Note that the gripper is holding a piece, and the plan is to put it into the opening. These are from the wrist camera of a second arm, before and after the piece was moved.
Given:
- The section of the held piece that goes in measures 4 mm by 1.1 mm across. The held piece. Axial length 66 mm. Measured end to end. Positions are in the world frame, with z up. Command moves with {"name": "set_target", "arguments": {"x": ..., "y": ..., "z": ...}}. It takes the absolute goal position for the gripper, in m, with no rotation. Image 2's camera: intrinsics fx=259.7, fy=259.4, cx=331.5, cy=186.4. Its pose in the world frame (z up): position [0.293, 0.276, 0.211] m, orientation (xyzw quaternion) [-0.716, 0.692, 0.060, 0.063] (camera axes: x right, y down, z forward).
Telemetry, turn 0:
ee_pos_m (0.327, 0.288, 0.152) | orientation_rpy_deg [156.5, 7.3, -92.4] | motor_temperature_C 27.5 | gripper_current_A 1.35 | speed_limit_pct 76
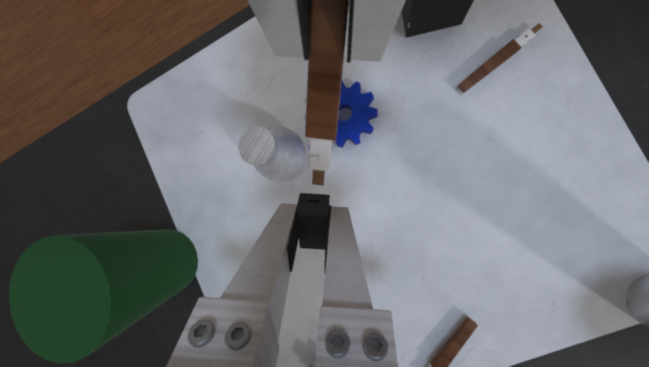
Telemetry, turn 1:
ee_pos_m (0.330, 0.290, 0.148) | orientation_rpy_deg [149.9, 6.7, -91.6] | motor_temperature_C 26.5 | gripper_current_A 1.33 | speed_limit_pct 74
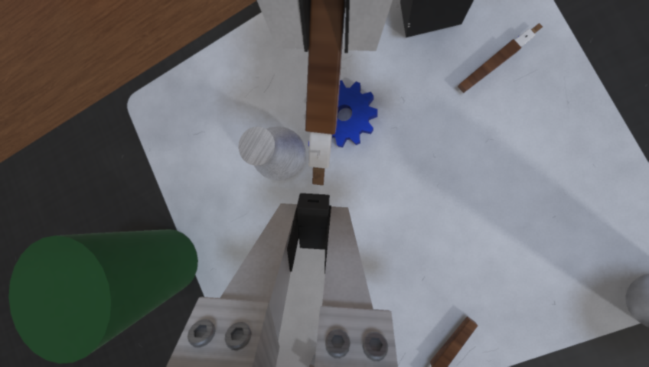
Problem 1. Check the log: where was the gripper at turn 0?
(0.327, 0.288, 0.152)
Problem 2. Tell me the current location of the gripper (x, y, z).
(0.330, 0.290, 0.148)
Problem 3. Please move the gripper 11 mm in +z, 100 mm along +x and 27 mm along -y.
{"name": "set_target", "arguments": {"x": 0.430, "y": 0.263, "z": 0.159}}
